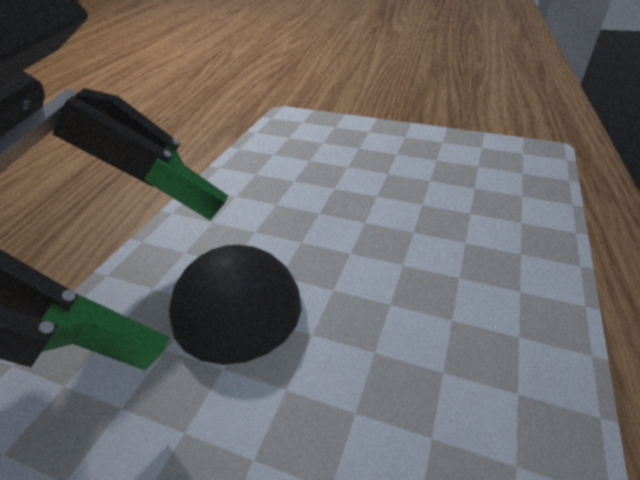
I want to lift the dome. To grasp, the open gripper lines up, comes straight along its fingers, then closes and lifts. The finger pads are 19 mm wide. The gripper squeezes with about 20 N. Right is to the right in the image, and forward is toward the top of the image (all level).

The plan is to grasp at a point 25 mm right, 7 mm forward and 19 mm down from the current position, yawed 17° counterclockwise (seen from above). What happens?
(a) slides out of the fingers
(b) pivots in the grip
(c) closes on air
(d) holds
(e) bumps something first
d
